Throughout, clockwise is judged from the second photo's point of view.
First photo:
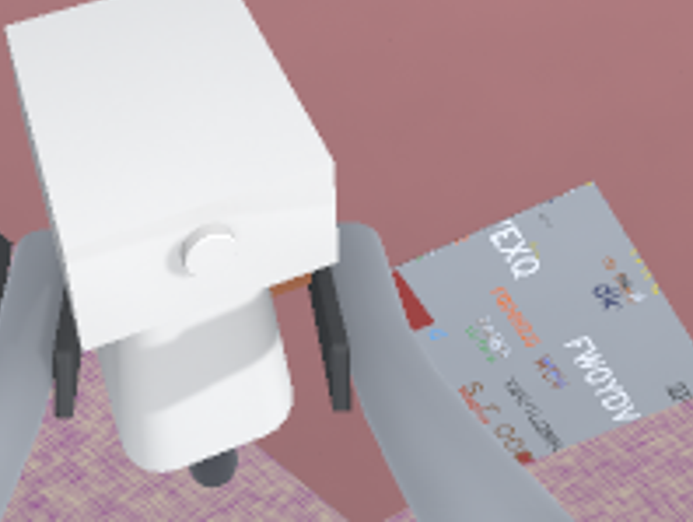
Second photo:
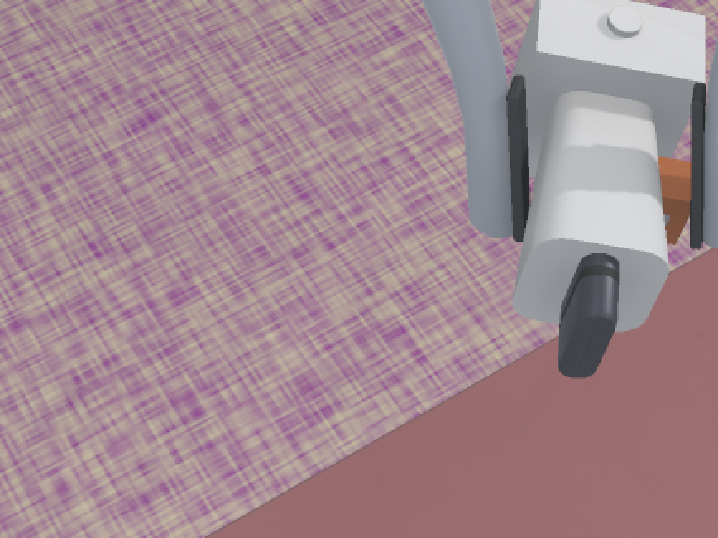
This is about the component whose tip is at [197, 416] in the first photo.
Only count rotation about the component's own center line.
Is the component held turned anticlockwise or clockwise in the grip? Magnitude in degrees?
clockwise, 17°

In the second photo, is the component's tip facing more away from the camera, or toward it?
toward

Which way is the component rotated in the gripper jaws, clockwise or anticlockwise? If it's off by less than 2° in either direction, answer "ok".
clockwise
